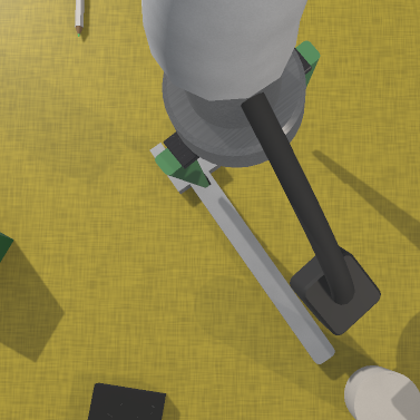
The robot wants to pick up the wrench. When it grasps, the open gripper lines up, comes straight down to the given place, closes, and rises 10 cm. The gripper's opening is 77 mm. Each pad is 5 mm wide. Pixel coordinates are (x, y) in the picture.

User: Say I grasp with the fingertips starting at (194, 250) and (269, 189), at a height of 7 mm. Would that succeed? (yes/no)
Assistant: yes
